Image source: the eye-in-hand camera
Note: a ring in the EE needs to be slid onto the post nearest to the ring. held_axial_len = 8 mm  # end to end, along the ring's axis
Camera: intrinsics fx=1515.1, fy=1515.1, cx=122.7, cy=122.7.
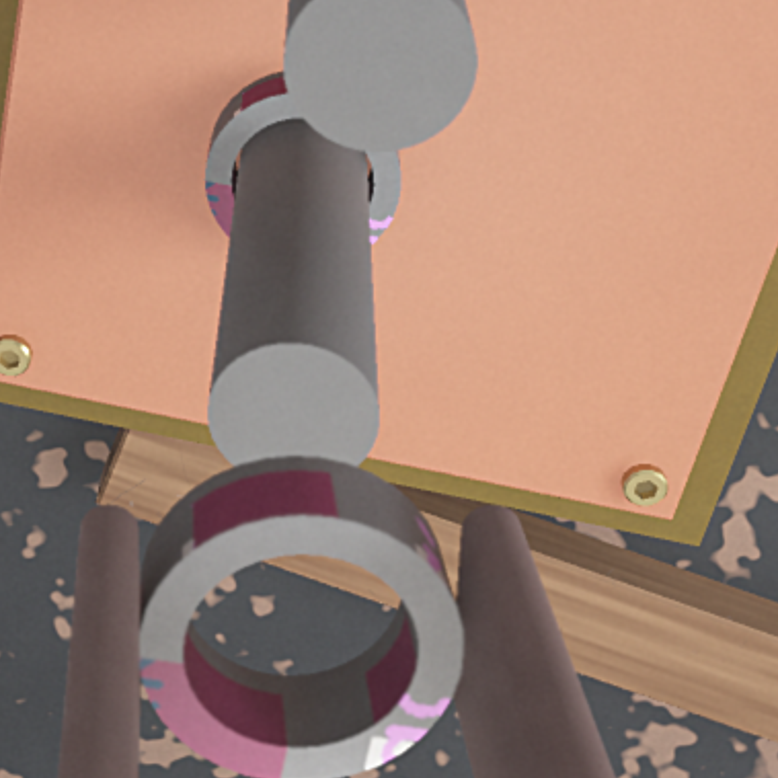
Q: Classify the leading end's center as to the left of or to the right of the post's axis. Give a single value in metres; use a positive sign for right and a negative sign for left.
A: 0.0004
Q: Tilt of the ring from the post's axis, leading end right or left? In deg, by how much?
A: 6 degrees left
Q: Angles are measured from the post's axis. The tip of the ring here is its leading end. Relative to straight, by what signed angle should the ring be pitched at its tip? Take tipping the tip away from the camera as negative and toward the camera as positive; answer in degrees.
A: +4°
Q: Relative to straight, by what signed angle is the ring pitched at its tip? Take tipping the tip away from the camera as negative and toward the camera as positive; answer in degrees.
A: -4°
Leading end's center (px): [291, 585]
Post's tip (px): [292, 417]
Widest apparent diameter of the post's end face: 173 px
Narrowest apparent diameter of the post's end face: 143 px
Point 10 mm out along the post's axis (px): [290, 486]
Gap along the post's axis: 0.0221 m
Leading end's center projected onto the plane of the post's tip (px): [297, 418]
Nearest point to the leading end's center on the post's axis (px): [286, 584]
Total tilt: 7 degrees
